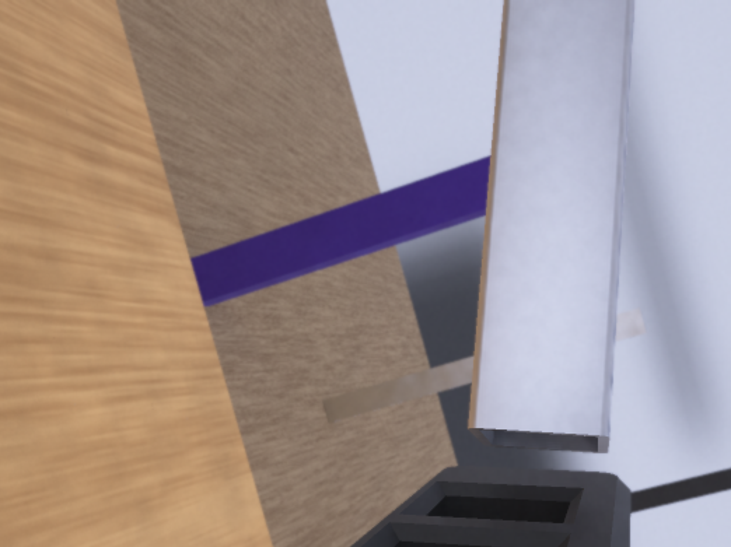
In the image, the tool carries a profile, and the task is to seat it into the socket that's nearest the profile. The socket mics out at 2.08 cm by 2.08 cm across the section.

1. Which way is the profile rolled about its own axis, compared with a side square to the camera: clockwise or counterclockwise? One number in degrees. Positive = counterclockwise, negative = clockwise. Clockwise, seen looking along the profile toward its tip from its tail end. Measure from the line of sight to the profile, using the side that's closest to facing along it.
-4

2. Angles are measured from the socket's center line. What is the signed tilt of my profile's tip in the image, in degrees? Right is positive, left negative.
-3°

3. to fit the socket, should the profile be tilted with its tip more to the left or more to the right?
right

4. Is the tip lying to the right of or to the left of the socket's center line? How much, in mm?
Right, 6 mm

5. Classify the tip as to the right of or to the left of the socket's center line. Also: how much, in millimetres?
Right, 6 mm

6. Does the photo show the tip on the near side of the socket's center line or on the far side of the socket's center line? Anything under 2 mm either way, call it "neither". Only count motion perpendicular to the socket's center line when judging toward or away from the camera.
neither

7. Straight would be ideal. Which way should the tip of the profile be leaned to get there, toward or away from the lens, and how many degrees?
Away from the lens, 16°

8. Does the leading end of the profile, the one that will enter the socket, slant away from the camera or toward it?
toward

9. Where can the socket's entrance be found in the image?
(497, 500)

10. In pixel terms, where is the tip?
(541, 441)

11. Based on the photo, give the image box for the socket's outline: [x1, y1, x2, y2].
[415, 483, 570, 519]

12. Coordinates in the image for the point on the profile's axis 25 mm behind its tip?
(552, 281)

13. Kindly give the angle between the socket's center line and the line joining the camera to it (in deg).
77°

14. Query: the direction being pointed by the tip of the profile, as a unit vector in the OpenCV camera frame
[-0.09, 0.99, -0.15]

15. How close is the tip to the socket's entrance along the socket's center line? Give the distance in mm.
9 mm
